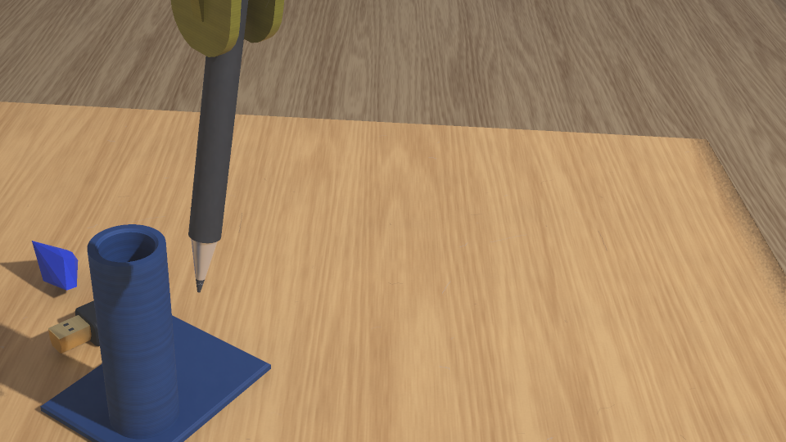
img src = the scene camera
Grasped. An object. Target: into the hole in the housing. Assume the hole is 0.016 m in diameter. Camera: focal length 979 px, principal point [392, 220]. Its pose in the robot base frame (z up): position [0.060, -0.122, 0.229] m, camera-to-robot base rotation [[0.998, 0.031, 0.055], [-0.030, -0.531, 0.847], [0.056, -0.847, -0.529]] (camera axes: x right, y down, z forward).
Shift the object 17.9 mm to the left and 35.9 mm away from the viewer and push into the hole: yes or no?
No. Tilt the object's tail end 8 deg to the left and 4 deg toward the viewer, pivoting on its bottom. Then make that move, and slide it straight in.
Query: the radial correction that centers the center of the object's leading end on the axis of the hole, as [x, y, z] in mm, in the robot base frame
[-25.1, 31.3, 0.0]
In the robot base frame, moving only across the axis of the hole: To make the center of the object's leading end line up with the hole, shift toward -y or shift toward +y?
+y
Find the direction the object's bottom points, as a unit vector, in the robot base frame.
[-0.12, -0.10, -0.99]
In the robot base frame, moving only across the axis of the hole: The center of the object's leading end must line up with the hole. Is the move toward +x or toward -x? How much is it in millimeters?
25.1 mm -x
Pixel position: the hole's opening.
[126, 244]
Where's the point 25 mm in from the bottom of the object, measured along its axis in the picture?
[208, 205]
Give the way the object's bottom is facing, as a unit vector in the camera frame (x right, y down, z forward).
[-0.18, 0.89, 0.43]
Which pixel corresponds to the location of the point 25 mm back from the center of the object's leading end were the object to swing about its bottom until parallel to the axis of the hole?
[193, 209]
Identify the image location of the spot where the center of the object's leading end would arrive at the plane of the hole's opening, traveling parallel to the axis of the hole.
[200, 313]
